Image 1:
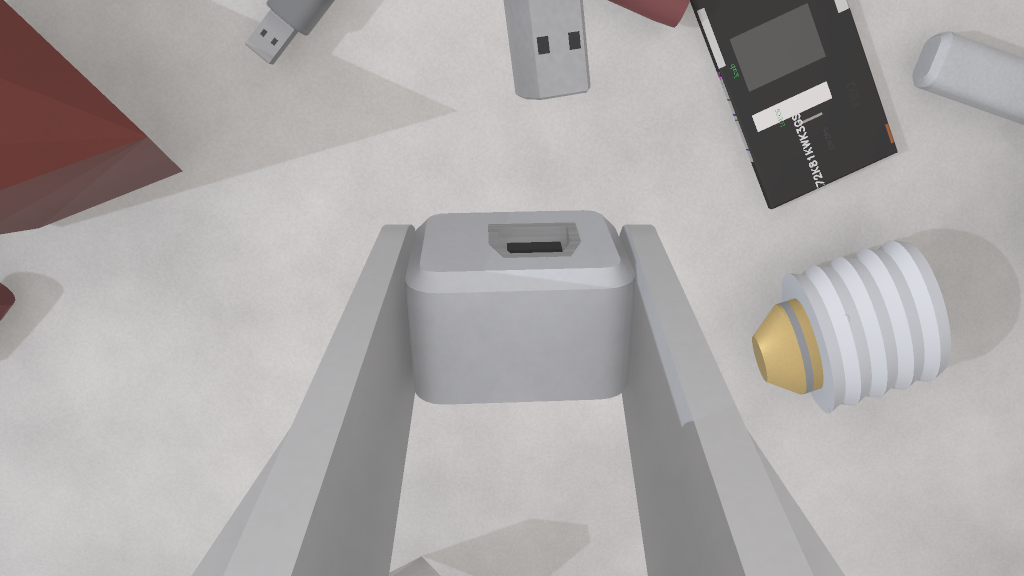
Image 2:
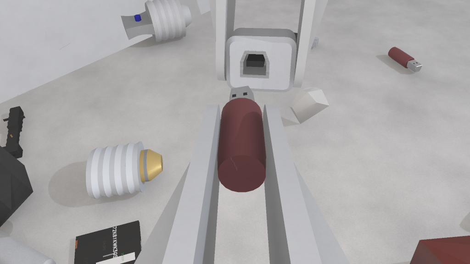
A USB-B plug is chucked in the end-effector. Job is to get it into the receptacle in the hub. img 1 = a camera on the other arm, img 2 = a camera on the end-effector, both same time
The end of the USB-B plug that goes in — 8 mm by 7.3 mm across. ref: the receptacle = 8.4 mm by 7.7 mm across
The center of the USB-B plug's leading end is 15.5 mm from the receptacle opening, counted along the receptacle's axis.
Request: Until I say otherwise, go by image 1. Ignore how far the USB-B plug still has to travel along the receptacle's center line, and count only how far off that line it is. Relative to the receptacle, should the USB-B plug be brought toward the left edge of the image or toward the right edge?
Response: It should be brought toward the left edge.
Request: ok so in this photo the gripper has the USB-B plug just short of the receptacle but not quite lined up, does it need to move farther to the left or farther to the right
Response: farther to the left
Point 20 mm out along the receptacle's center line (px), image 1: (535,63)
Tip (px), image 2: (241,96)
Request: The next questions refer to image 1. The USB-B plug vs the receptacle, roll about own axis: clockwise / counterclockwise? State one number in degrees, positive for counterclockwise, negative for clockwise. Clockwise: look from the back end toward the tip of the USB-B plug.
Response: 10
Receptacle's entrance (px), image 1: (534,239)
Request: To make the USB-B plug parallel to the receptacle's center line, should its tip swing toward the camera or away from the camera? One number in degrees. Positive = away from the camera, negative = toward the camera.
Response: 5
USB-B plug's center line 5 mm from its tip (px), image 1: (551,48)
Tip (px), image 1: (555,93)
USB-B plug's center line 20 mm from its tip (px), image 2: (241,129)
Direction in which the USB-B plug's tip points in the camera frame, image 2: [0.01, -0.55, 0.83]
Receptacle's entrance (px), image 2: (254,64)
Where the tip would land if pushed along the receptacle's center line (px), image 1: (553,219)
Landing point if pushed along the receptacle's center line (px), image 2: (246,80)
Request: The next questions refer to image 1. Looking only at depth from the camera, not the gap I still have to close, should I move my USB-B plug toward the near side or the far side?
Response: Toward the near side.
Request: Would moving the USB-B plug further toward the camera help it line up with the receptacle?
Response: Yes
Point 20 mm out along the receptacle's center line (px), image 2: (249,83)
